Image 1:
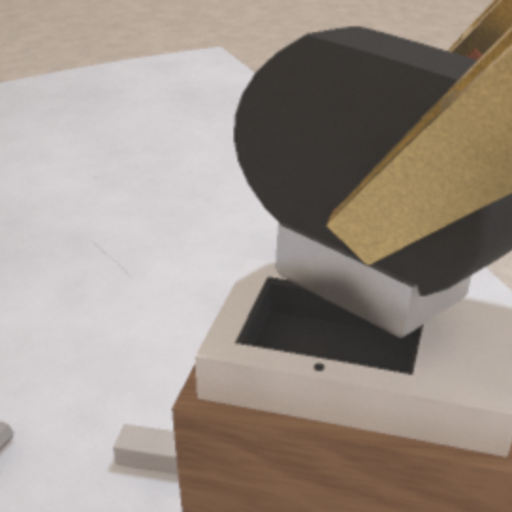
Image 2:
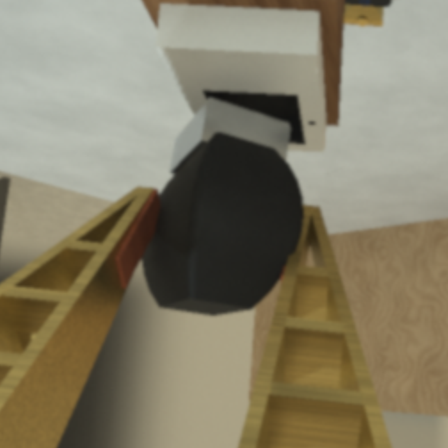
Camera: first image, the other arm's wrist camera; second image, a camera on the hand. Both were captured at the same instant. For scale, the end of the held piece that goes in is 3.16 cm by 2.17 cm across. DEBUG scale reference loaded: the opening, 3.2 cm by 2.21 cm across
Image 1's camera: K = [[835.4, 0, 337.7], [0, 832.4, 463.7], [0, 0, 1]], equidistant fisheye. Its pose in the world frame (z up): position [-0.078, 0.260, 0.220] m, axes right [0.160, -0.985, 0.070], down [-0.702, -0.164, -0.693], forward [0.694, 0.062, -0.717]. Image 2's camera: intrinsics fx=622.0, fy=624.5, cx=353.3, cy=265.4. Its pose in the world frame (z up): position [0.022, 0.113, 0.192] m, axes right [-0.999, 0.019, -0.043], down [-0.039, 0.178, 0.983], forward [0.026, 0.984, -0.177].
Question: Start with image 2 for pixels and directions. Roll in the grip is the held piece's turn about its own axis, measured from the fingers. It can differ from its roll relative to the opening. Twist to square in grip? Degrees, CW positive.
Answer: -28.6°
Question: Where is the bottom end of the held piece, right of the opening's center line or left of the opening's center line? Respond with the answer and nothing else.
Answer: left
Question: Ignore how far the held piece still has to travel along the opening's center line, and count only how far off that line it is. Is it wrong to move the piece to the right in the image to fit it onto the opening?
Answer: No
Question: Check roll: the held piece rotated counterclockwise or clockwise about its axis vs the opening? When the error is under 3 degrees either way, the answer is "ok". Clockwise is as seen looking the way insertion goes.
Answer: clockwise
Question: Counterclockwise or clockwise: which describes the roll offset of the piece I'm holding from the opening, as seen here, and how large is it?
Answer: Clockwise, 28.6°.
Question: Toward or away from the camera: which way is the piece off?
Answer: Toward the camera
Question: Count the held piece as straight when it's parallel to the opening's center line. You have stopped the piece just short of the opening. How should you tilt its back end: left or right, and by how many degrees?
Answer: Right, 3.9°
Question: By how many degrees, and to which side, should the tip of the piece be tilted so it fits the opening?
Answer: 3.9° to the left
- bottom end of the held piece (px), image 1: x=370, y=287
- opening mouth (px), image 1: x=335, y=322
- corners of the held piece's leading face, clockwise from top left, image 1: x=279, y=275, x=344, y=244, x=461, y=300, x=400, y=338
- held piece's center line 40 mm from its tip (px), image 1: x=397, y=94
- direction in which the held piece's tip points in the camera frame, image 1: [-0.10, 0.73, 0.67]
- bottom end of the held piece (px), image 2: x=230, y=129
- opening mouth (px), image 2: x=258, y=120
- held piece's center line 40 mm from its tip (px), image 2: x=207, y=275
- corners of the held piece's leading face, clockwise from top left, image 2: x=209, y=97, x=288, y=122, x=247, y=154, x=178, y=134
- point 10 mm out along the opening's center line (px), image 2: x=256, y=154
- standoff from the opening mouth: 5.3 mm
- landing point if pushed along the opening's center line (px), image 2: x=232, y=110
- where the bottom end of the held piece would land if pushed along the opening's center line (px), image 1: x=368, y=308
